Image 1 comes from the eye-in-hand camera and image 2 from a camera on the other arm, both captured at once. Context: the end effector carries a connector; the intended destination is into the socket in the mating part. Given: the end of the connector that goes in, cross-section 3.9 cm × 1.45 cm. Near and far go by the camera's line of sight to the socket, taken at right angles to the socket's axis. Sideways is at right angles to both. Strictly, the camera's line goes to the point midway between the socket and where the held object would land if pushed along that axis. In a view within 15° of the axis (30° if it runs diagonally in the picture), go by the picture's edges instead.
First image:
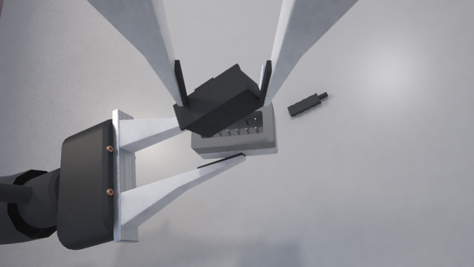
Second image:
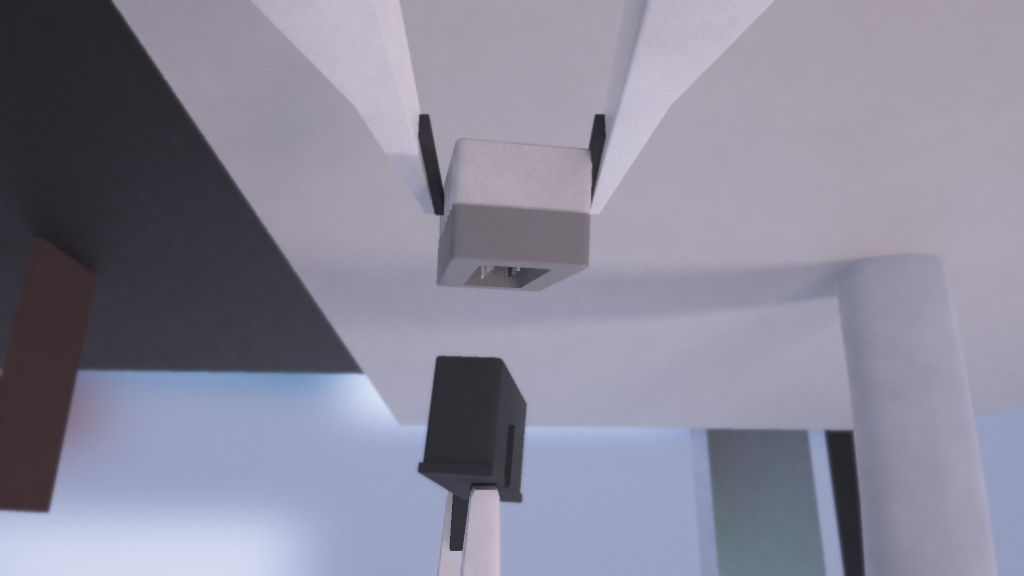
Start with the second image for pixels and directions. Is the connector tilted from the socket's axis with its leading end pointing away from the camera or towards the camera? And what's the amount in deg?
17 deg away

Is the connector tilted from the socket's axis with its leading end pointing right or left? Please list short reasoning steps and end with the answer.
Leading end at (485, 381)
20 mm back along its center line: (477, 469)
If it were straight, that would be at (482, 469)
The difference has a component of 4.5 px left
At about 4.42 px/mm, that's 4.5 / 4.42 = 1.0 mm
Its back end leans asin(1.0 / 20) = 3° that way, so its leading end points right
=> right

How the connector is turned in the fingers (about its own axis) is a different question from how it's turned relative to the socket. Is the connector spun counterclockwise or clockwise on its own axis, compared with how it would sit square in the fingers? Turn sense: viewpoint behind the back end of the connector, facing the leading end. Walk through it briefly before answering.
Across its leading end, its midline runs from (455, 380) to (516, 383)
Square in the fingers, that would run from (455, 377) to (516, 386)
So it's rolled about 21° counterclockwise
=> counterclockwise

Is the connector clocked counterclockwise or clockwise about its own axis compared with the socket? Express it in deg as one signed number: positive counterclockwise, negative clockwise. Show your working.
Across its leading end, its midline runs from (455, 380) to (516, 383)
Matched to the socket, that would run from (454, 378) to (516, 385)
So it's rolled about 19° counterclockwise
=> 19

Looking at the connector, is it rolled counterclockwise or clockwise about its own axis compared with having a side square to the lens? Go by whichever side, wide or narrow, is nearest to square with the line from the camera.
counterclockwise

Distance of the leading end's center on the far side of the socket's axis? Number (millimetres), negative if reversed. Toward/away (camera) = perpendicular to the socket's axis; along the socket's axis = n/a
5.3

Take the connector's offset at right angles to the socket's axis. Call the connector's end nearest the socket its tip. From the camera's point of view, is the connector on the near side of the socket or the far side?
The far side.
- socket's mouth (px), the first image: (231, 124)
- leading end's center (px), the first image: (231, 111)
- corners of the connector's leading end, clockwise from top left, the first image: (200, 117), (256, 82), (266, 104), (207, 139)
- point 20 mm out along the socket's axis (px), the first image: (223, 111)
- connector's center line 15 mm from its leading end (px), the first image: (217, 103)
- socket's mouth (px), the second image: (502, 278)
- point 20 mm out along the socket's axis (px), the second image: (499, 365)
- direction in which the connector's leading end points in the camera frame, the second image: [0.08, -0.92, 0.39]
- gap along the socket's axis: 23.9 mm
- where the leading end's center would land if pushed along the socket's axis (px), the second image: (490, 280)
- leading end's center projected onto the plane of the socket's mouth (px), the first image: (240, 127)

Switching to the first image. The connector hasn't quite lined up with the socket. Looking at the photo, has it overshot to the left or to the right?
It has overshot to the right.

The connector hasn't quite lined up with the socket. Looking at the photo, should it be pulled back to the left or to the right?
It should be pulled back to the left.
